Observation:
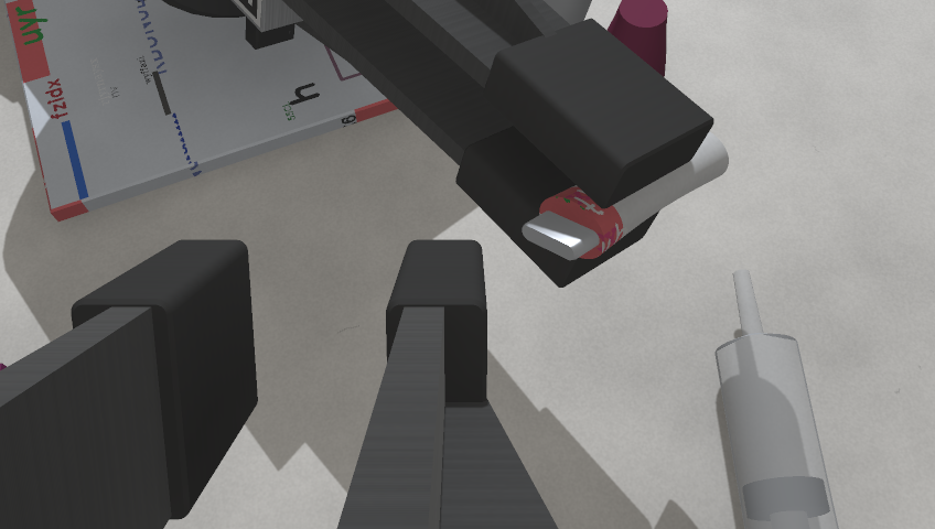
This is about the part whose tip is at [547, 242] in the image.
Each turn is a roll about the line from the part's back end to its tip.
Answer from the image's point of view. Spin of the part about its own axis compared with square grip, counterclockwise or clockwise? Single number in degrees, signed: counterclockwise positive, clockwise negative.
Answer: +25
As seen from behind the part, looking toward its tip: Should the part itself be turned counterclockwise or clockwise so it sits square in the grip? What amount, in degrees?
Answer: 25° counterclockwise
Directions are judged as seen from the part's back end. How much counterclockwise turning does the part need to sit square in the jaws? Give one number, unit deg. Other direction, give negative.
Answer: +25
